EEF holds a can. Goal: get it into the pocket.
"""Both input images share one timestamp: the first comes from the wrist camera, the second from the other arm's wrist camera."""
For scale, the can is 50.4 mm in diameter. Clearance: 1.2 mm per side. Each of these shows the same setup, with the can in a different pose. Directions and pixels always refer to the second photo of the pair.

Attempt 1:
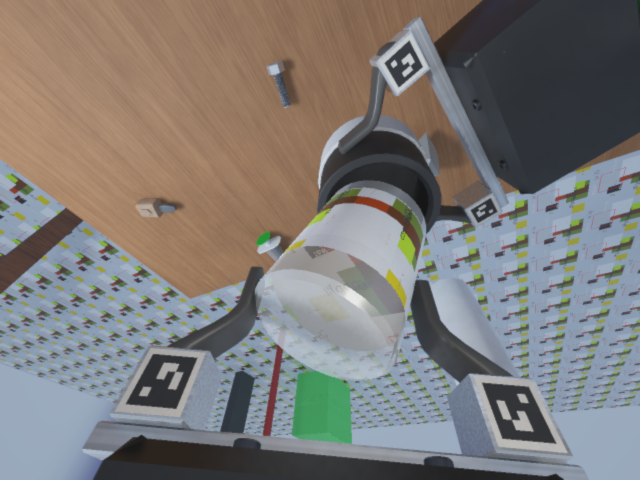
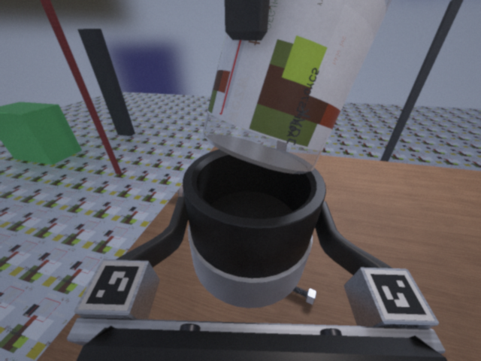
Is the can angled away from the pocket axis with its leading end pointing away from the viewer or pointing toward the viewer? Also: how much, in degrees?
15° toward
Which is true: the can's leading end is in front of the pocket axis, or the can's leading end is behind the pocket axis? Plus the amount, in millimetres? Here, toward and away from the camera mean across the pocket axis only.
2.9 mm behind
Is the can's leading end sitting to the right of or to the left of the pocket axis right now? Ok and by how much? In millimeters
0.9 mm right
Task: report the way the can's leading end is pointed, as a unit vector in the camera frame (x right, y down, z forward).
[-0.30, 0.89, 0.35]
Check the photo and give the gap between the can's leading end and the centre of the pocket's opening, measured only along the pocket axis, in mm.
10.6

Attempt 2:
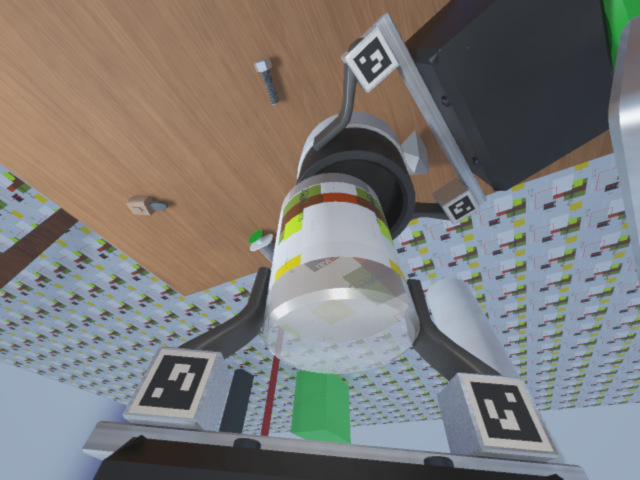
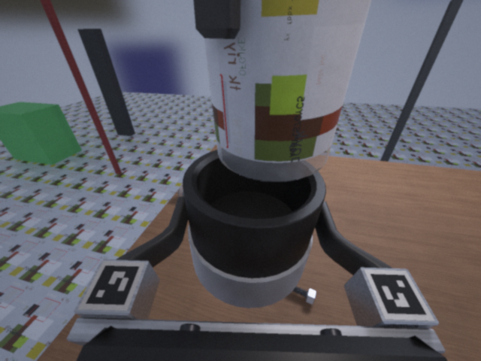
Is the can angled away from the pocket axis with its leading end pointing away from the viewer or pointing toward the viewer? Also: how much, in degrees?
4° away
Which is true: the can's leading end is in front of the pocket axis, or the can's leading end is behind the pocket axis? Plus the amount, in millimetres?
9.1 mm behind
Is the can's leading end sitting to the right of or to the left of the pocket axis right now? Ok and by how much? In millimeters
7.1 mm right
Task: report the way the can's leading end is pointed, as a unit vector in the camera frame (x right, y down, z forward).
[0.04, 0.78, 0.62]
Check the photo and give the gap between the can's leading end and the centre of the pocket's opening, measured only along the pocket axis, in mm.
8.0

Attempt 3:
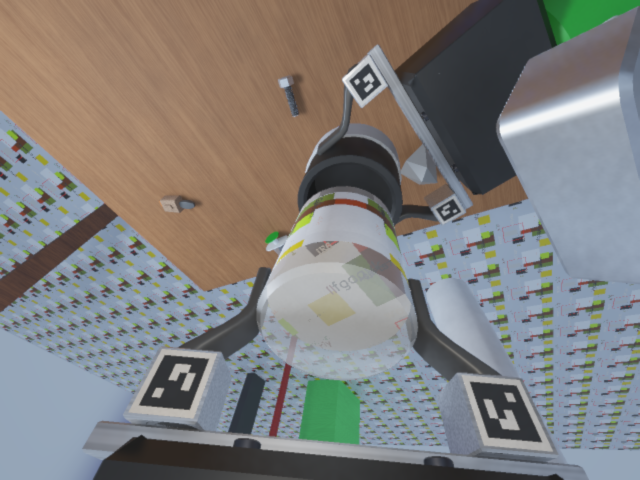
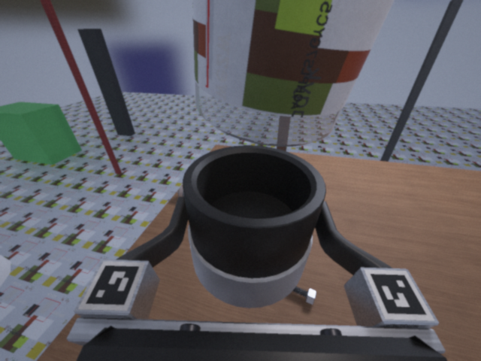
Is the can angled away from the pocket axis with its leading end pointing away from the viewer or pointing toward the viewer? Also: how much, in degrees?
7° away
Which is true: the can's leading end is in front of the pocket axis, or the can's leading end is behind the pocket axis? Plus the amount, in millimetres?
1.4 mm in front
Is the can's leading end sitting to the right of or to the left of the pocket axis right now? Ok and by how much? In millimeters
2.2 mm right
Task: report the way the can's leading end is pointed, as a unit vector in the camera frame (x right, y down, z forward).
[-0.12, 0.73, 0.67]
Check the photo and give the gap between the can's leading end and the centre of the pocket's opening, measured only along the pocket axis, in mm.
29.1

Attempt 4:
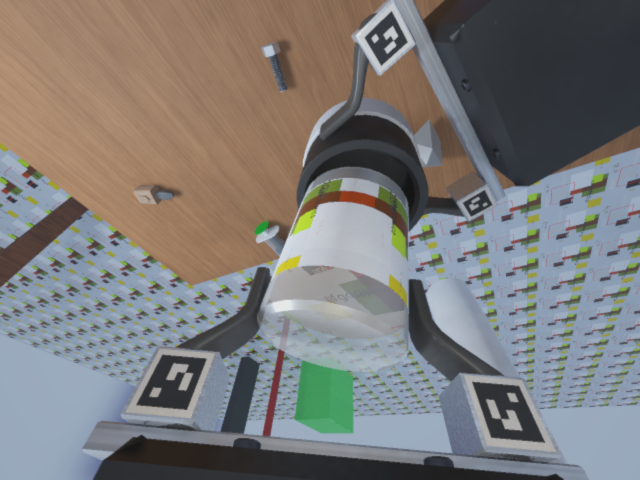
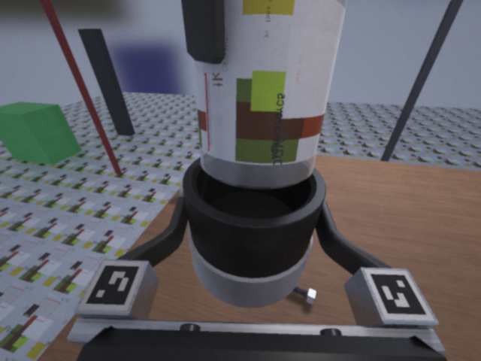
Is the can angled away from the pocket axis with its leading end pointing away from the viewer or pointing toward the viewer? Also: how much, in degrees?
9° toward
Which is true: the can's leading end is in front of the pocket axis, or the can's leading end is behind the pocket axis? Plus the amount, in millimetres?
2.6 mm behind
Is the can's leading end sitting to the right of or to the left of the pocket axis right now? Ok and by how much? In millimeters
0.8 mm right
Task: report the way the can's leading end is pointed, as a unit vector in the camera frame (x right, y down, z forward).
[-0.03, 0.90, 0.44]
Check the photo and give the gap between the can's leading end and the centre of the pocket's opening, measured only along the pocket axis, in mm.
3.6

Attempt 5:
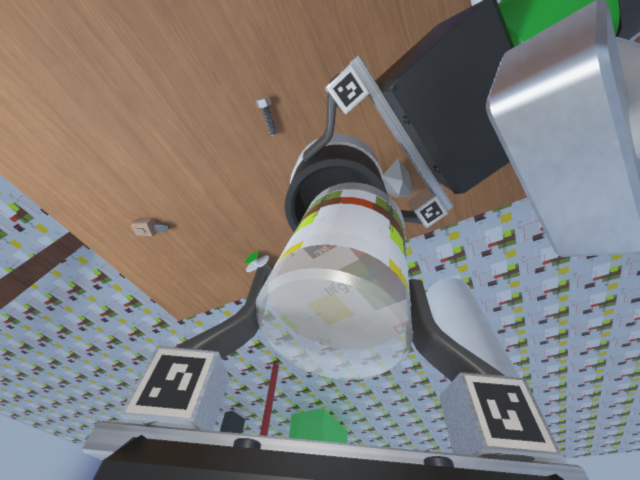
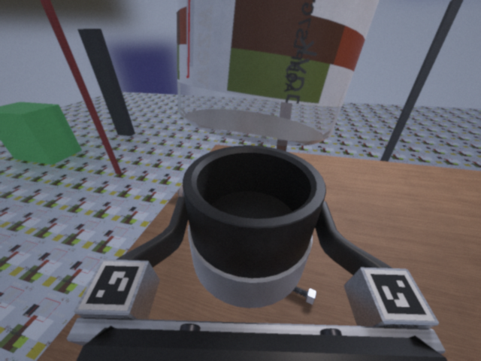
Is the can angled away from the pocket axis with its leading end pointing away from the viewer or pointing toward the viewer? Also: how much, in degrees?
7° toward
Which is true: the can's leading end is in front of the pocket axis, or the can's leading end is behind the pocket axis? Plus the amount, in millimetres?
10.4 mm in front
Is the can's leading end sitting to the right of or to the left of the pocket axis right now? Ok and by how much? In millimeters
1.2 mm left
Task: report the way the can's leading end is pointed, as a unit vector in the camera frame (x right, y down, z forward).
[-0.13, 0.87, 0.47]
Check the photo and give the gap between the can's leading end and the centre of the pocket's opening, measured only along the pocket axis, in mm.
28.0
